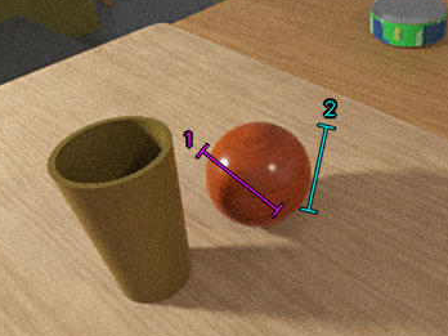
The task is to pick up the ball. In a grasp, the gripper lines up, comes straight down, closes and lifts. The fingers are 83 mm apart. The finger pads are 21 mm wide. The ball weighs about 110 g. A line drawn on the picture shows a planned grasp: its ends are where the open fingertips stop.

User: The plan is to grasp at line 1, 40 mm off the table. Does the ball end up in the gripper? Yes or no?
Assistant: Yes
